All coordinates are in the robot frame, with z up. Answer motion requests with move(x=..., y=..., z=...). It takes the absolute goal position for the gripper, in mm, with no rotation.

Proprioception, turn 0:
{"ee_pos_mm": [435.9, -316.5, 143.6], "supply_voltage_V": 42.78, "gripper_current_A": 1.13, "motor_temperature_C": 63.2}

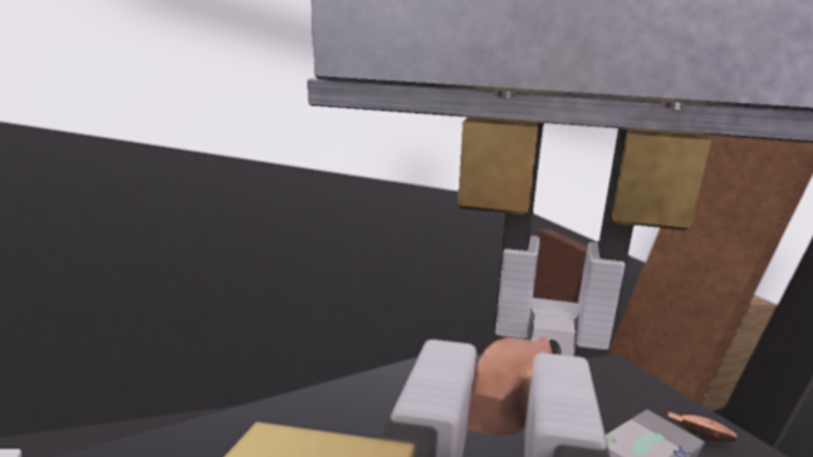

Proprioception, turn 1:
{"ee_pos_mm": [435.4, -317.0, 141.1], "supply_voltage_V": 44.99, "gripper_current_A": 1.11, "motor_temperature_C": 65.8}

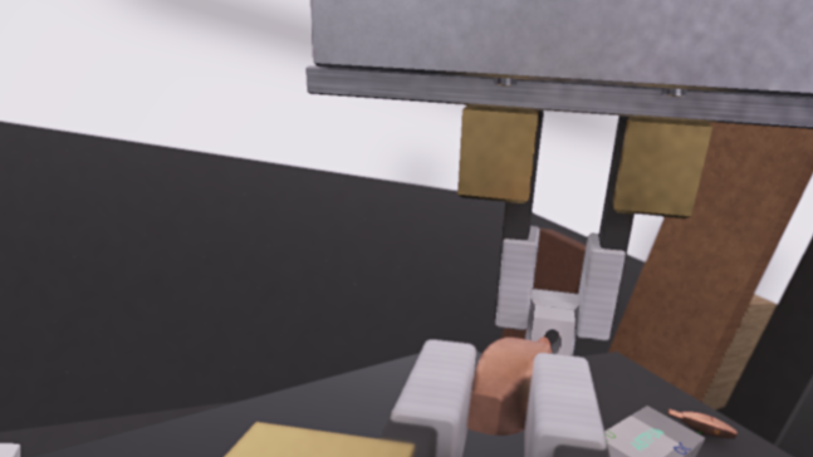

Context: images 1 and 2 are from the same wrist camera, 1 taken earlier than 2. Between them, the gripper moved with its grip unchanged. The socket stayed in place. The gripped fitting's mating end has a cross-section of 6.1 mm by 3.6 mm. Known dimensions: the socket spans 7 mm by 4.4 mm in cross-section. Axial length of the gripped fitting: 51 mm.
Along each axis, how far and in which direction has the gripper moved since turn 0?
[-0.5, -0.5, -2.5]
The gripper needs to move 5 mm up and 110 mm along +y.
move(x=435.4, y=-207.0, z=146.1)
